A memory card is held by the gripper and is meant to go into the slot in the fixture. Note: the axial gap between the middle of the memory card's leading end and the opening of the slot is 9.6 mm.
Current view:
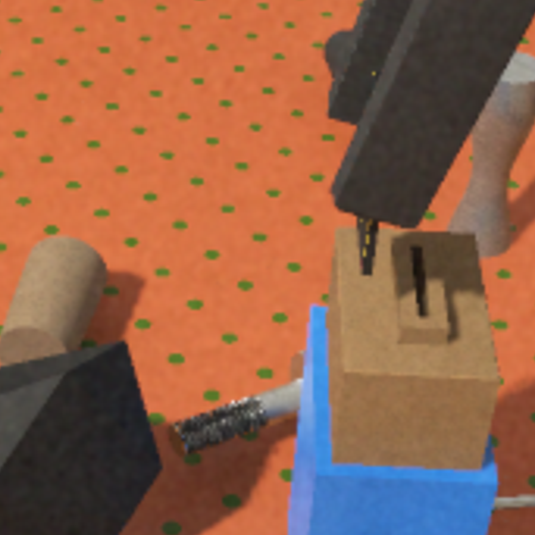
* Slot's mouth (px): (420, 280)
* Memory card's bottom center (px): (363, 242)
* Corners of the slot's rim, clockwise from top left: (410, 245), (421, 246), (430, 317), (418, 317)
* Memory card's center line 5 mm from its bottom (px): (366, 221)
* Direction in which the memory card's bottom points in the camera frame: [-0.06, 0.78, 0.62]
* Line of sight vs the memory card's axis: 57°
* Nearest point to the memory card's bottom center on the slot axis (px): (426, 243)
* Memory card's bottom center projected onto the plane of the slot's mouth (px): (358, 280)
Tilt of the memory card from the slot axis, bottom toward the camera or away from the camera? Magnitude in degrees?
2° toward
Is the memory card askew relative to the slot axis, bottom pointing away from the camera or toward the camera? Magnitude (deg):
2° toward
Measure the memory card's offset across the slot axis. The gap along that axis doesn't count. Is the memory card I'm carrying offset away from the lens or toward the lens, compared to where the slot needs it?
It's offset toward the lens.
